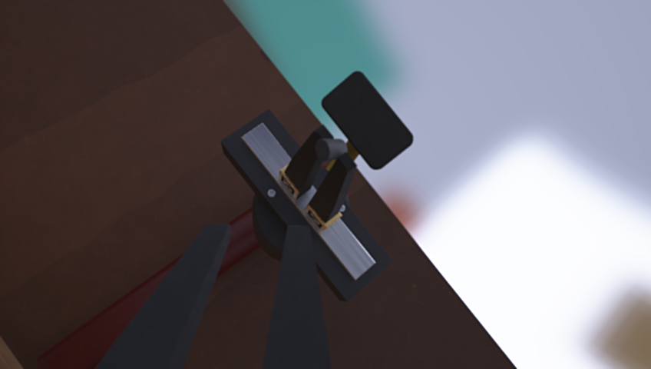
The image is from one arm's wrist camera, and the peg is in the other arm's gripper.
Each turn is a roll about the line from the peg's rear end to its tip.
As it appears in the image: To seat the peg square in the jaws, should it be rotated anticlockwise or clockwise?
anticlockwise
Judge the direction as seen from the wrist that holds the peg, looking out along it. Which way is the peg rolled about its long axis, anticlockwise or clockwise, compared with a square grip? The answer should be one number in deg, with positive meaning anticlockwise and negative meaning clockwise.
28
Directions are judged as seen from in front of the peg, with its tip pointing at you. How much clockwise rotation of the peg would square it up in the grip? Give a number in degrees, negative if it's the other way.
-28
